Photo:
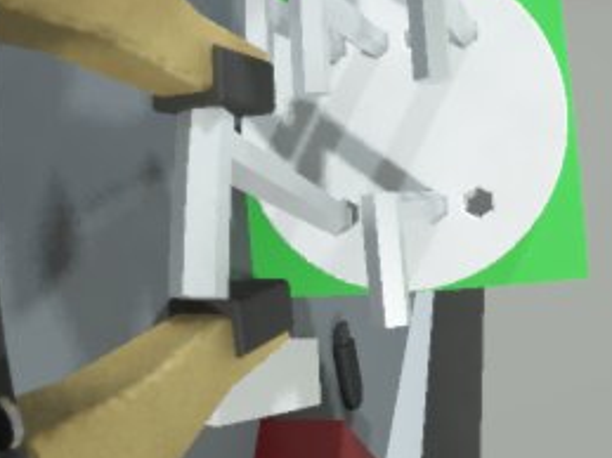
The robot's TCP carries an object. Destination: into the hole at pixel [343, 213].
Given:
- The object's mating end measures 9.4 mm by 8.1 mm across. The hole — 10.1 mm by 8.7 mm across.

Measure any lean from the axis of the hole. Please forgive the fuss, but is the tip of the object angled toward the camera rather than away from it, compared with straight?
No
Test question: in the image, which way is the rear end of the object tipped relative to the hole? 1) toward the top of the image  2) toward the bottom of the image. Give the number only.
1
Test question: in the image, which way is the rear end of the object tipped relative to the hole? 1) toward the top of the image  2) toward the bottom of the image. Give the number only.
1
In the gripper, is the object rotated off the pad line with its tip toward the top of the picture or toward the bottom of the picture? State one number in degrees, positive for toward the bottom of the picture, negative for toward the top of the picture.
14.3
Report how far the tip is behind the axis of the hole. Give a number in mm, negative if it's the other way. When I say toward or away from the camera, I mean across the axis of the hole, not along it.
-12
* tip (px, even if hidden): x=337, y=219
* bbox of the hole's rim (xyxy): [330, 198, 356, 228]
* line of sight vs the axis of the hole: 18.2 degrees
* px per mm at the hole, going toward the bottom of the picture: 3.1
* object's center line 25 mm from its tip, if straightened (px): x=301, y=224
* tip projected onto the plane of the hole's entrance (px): x=380, y=213
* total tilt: 12.5 degrees
